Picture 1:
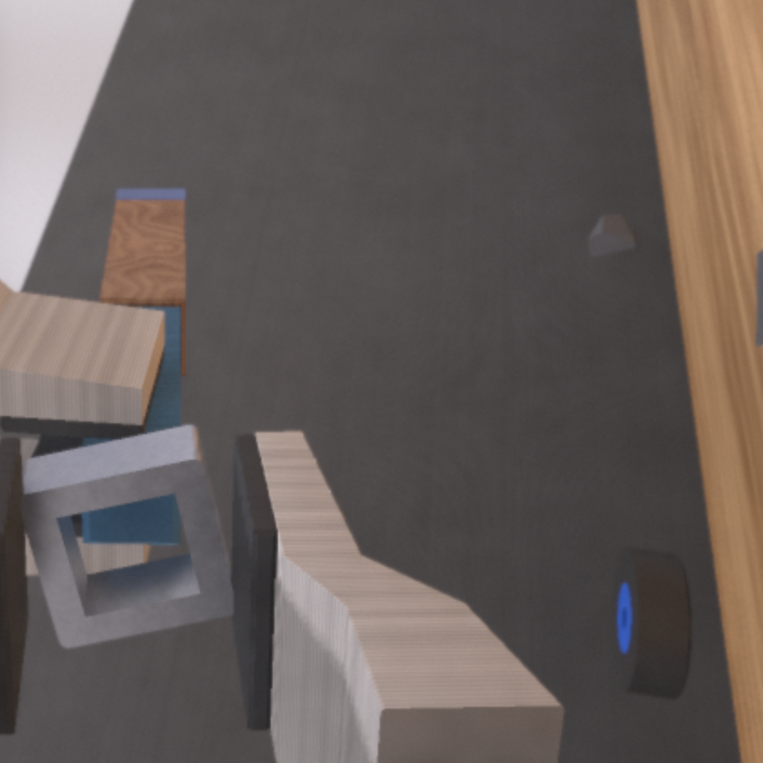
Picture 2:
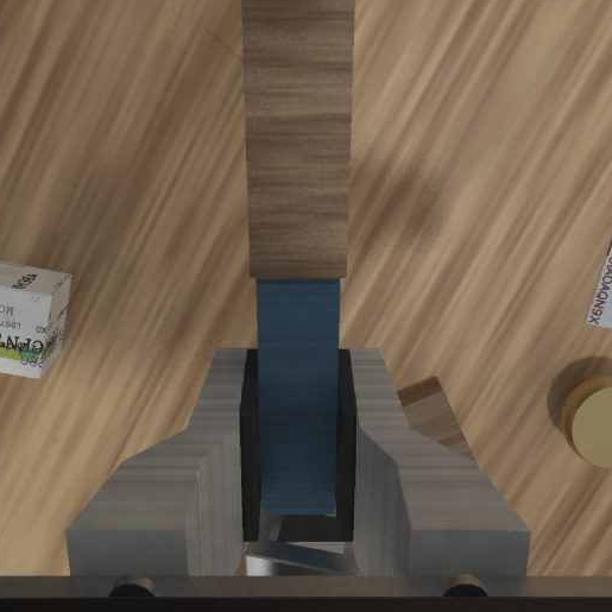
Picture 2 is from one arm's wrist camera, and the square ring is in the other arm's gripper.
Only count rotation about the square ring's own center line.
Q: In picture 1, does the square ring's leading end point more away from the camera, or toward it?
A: away

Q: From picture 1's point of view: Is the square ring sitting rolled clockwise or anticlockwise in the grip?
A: anticlockwise

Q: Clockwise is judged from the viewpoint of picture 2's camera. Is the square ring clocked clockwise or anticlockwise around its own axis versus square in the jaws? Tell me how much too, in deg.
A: 12° clockwise
